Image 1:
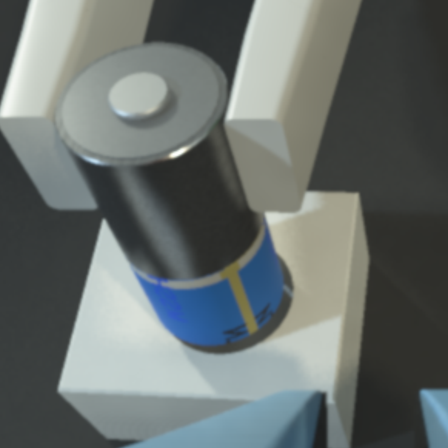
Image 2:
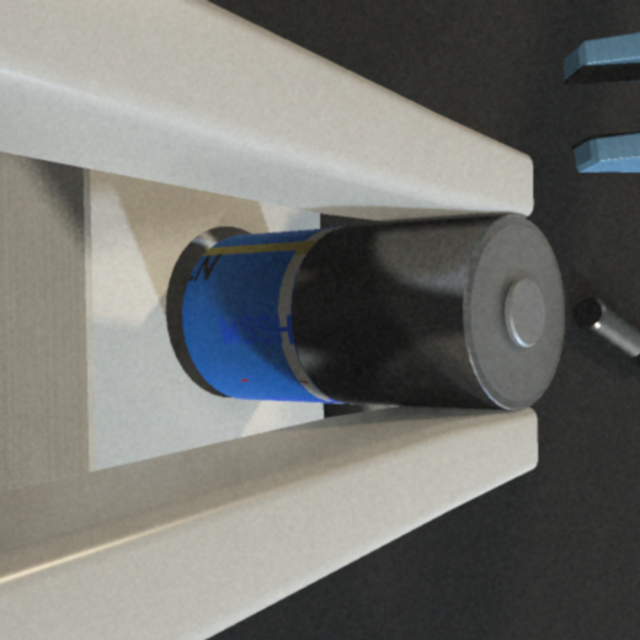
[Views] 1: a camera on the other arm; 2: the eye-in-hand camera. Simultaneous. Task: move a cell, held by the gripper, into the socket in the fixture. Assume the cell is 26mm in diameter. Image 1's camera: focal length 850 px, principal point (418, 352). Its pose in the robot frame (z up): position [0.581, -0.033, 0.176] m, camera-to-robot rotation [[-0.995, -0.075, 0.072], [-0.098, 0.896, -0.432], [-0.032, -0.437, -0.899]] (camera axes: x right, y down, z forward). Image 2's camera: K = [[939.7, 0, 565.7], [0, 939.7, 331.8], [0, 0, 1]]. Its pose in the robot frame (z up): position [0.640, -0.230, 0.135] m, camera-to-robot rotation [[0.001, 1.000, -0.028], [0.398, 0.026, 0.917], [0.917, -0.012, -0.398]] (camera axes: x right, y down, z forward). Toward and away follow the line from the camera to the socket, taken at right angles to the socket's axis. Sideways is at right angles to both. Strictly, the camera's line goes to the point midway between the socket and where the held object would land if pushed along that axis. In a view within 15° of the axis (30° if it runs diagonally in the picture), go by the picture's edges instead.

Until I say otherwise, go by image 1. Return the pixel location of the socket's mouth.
(227, 294)
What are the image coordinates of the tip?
(219, 290)
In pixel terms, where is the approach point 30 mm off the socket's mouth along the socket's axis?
(186, 206)
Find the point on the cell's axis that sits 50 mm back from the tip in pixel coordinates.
(140, 99)
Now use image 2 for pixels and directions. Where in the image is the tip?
(249, 317)
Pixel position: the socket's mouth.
(233, 312)
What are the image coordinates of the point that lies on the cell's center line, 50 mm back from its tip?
(521, 312)
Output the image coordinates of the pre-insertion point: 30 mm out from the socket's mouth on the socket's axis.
(393, 307)
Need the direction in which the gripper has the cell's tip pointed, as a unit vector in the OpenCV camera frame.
[-0.88, 0.00, 0.47]
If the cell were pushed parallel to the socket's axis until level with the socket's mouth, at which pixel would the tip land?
(236, 317)
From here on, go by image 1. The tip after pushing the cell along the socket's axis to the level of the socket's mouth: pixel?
(222, 297)
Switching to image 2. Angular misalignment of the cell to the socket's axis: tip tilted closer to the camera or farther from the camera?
farther
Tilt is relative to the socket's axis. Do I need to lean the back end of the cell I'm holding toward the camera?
No.
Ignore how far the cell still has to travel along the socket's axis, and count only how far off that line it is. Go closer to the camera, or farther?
Closer.
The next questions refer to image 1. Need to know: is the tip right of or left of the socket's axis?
left
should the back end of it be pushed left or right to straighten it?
left
